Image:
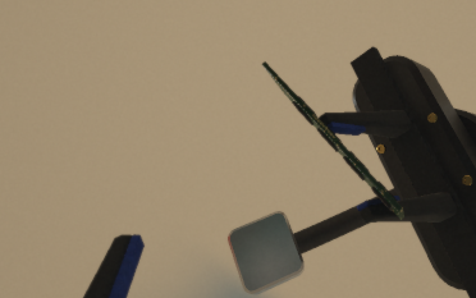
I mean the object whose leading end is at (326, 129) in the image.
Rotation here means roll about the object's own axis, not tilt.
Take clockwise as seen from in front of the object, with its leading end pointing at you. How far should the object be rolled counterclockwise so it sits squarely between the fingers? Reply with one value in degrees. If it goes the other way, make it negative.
-18
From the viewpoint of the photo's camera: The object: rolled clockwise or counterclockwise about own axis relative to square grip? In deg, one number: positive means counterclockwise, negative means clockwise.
18
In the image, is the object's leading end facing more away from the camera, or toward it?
toward
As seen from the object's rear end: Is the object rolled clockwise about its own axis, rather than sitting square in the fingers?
yes
